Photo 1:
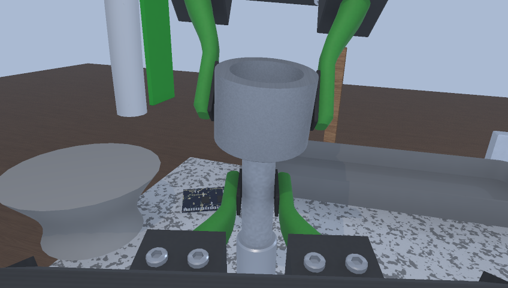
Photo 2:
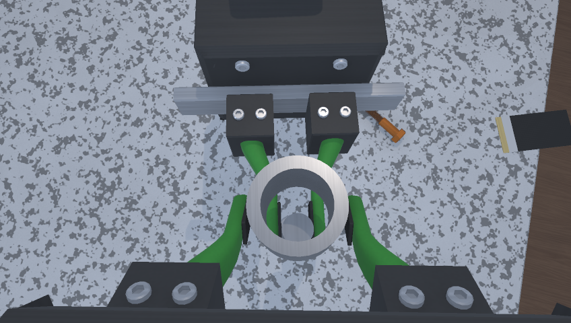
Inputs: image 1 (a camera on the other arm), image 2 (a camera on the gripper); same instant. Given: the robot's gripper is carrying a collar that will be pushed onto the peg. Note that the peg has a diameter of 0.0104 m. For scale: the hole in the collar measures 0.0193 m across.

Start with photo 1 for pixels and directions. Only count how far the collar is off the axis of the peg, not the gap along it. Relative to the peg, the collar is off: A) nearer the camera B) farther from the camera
A
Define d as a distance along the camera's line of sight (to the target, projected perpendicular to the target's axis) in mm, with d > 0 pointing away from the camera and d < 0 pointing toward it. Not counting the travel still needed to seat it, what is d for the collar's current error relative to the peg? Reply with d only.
-3.5
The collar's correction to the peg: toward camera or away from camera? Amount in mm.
Away from camera, 3.5 mm.
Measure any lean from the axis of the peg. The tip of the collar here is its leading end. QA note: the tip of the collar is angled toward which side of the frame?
Left
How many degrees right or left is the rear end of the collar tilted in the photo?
3° right.
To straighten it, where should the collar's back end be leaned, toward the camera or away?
It should be leaned away from the camera.
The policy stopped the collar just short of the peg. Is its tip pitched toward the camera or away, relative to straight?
Its tip is pitched away from the camera.
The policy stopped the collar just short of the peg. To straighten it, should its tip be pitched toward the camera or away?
Its tip should be pitched toward the camera.
